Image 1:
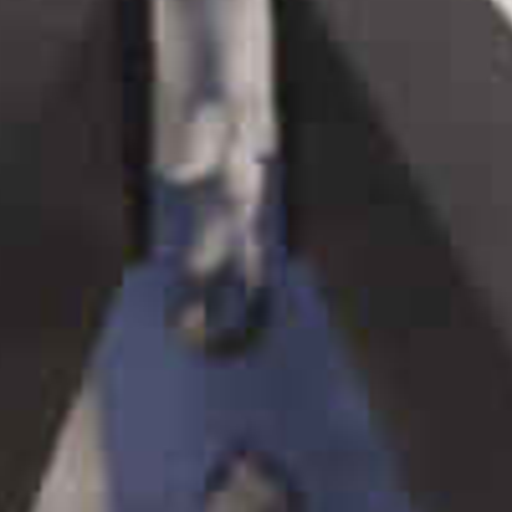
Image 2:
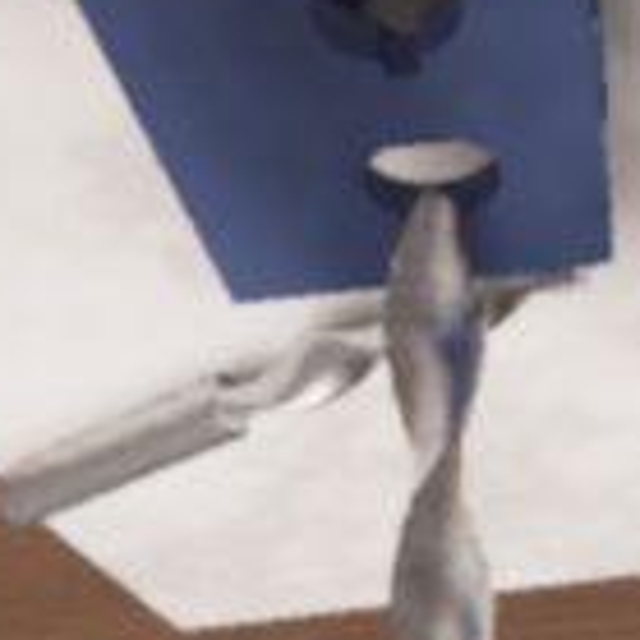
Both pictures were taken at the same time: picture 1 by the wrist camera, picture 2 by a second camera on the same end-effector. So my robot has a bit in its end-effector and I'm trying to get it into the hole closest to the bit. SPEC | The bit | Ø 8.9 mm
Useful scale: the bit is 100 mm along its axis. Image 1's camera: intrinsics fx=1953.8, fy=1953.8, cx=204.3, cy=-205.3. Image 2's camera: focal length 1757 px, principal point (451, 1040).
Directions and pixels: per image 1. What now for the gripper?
Swing the bit's back end 8° down in the image, pivoting on its leading end. Then guide it straight in.
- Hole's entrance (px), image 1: (218, 308)
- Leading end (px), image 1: (218, 302)
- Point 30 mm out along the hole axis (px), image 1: (211, 232)
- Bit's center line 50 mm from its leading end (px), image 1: (211, 88)
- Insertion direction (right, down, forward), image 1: [0.03, 0.47, 0.88]
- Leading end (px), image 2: (433, 213)
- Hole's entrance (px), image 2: (431, 181)
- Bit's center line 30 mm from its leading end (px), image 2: (441, 575)
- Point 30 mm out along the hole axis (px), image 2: (445, 526)
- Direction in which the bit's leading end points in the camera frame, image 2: [-0.02, -1.00, -0.04]
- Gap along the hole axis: 2.9 mm
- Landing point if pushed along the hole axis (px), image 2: (431, 180)
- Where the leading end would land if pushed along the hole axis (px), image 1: (218, 308)
